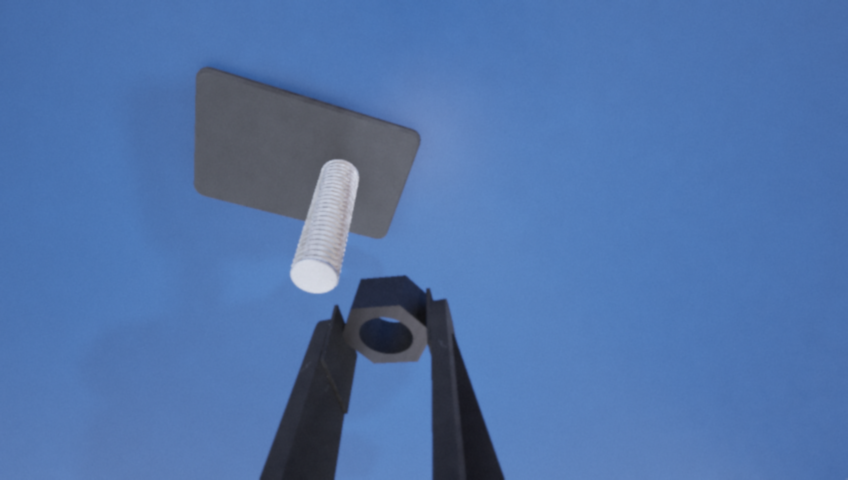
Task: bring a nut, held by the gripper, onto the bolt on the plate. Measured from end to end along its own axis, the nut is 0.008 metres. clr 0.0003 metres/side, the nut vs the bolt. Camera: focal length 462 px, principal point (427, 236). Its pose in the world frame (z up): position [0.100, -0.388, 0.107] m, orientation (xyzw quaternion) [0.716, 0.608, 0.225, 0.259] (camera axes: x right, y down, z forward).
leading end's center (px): (392, 304)
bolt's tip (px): (314, 277)
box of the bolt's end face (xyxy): [290, 260, 338, 293]
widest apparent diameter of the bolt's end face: 48 px
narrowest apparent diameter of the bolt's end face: 33 px
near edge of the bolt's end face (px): (315, 260)
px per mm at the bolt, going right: 5.1
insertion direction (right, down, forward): [-0.01, -0.64, 0.76]
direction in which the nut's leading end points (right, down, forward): [0.09, -0.61, 0.79]
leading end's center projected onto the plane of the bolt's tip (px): (393, 296)
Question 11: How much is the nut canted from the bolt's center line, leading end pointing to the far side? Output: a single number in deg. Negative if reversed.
1
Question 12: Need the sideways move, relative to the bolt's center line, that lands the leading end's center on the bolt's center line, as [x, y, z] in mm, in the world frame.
[-8.1, -14.6, 0.0]
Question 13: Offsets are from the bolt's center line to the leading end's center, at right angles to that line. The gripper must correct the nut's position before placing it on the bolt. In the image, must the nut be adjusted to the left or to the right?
To the left
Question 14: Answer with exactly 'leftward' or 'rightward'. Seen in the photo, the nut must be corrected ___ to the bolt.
leftward
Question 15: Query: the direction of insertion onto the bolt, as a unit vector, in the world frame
[0.00, 0.00, -1.00]
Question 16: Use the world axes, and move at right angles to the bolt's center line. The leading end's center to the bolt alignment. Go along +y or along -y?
-y
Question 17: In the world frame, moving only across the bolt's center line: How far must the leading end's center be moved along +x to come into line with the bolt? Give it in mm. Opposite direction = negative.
-8.1
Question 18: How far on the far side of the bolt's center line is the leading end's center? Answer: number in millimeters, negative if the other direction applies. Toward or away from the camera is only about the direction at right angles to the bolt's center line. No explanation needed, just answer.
2.3
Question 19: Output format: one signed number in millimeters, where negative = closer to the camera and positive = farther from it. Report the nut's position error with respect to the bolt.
2.3
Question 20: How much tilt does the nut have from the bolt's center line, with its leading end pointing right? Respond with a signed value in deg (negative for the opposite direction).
6
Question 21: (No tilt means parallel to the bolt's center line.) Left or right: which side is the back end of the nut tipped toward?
Left
